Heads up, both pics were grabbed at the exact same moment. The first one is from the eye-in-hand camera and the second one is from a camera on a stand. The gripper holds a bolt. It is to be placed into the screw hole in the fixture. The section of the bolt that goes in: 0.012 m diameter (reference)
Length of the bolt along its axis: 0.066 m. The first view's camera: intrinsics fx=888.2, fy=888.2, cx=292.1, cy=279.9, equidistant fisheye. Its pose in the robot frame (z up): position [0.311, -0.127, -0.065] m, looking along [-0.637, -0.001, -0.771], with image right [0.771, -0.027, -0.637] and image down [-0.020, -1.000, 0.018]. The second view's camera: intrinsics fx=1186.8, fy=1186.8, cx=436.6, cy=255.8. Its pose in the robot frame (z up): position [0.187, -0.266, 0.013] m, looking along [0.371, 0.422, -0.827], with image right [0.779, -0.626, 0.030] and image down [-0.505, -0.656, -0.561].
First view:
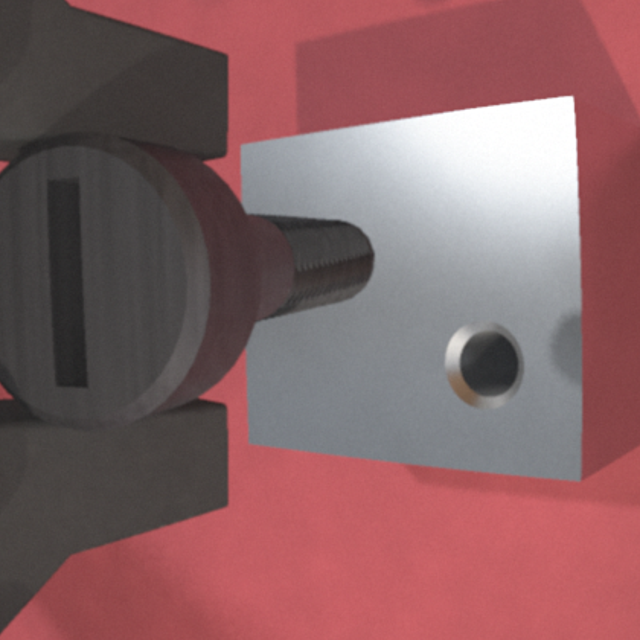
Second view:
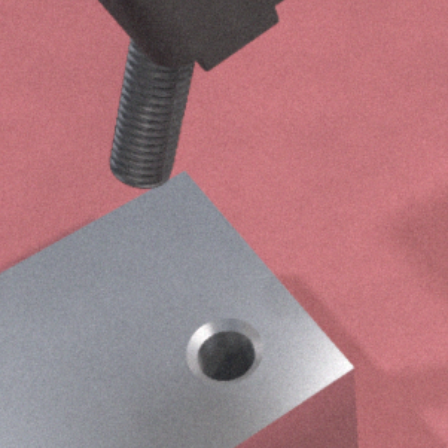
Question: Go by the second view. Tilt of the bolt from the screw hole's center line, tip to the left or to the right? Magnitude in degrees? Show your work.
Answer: Tip at (140, 168)
20 mm back along its center line: (155, 88)
If it were straight, that would be at (120, 98)
The difference has a component of 36.7 px to the right
At about 5.74 px/mm, that's 36.7 / 5.74 = 6.4 mm
Its tail end leans asin(6.4 / 20) = 19° that way, so its tip points to the left
So: left, 19°

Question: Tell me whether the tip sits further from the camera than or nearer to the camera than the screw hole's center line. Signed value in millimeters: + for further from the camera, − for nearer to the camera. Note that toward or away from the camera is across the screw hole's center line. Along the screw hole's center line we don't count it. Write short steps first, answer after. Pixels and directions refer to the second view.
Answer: The second view: tip at (140, 168), screw hole at (225, 351)
The first view: tip at (336, 260), screw hole at (483, 365)
Let g be the gap along the axis, d the offset away from the second view's camera, and s the offset to the right in the second view
s ≈ -7.1 mm
In the second view it looks 37.6 mm out along the axis: 0.51 g + 0.86 d + 0.02 s = 37.6
In the first view it looks 17.3 mm out along the axis: 0.47 g - 0.48 d - 0.74 s = 17.3
Solving: g = 43.9 mm, d = 17.9 mm
So: 17.9

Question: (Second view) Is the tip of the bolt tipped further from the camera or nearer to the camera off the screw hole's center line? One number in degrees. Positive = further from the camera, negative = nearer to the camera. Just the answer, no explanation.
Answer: -5
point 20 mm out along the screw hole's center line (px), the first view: (428, 377)
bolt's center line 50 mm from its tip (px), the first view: (168, 274)
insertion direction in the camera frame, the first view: [0.64, -0.02, 0.77]
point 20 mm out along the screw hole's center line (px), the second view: (213, 301)
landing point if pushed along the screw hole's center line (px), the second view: (175, 292)
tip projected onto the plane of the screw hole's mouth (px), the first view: (479, 260)
